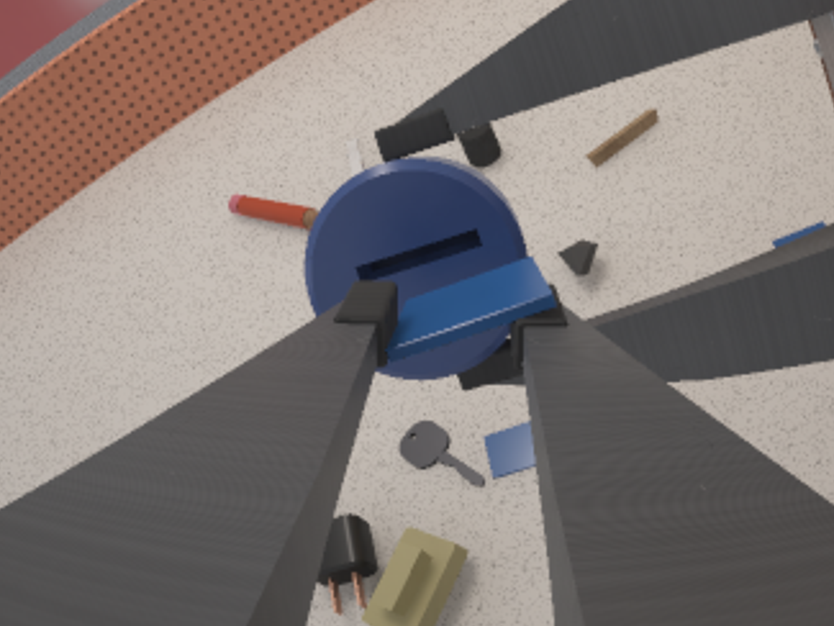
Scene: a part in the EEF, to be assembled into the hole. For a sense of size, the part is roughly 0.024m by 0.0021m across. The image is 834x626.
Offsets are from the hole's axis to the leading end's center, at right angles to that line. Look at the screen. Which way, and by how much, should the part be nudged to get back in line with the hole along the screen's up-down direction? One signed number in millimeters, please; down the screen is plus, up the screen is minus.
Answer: -2.8 mm
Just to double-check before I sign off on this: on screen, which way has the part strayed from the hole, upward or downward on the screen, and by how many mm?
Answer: Downward, 2.8 mm
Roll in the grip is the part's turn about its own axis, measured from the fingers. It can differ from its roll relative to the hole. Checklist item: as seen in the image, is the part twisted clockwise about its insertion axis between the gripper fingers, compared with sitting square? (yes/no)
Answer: No
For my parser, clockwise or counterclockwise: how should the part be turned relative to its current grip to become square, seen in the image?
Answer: clockwise
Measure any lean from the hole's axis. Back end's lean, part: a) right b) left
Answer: a
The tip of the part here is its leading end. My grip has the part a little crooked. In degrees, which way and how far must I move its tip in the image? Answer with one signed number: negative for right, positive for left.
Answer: -2°
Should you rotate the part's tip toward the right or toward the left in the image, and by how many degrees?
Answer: Toward the right, 2°
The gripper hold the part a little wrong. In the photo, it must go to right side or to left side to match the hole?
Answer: Left side
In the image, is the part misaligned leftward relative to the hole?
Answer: No
